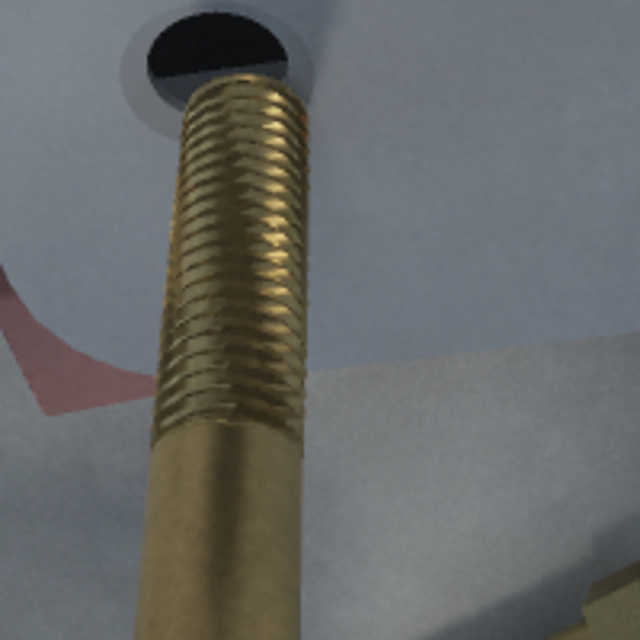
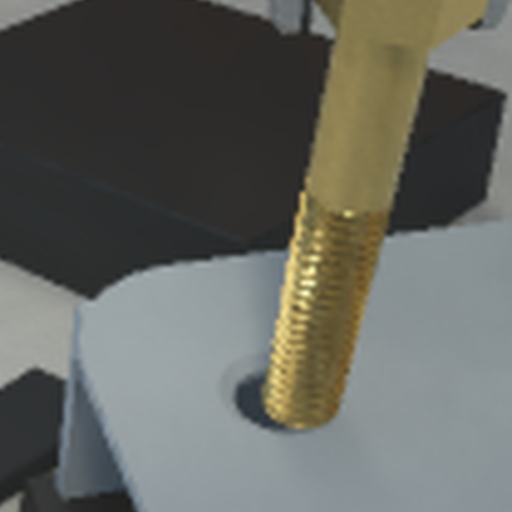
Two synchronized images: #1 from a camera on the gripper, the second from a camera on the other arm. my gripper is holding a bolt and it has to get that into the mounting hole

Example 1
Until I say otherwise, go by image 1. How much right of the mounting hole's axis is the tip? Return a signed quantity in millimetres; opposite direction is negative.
+2.3
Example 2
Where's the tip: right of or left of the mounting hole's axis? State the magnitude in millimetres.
right, 2.3 mm
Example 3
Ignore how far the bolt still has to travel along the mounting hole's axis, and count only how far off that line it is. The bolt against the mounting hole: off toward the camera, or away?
away
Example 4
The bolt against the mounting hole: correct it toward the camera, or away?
toward the camera
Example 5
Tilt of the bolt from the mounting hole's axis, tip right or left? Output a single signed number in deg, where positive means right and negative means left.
+1
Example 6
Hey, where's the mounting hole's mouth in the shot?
(217, 78)
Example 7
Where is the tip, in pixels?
(246, 118)
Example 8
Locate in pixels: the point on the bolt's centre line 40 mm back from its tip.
(220, 563)
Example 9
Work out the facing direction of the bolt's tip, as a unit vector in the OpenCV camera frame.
[0.03, -0.71, 0.71]
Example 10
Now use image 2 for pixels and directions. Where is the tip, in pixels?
(300, 403)
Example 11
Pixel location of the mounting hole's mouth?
(277, 392)
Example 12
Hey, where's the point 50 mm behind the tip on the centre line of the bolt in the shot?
(382, 47)
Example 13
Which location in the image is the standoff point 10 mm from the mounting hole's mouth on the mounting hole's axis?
(291, 333)
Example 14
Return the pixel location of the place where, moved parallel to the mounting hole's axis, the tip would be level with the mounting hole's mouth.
(299, 409)
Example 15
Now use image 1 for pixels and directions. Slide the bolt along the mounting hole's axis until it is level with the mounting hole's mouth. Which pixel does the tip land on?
(246, 108)
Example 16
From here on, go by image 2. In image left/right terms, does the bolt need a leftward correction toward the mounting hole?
Yes
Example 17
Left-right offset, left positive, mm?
-3.2 mm
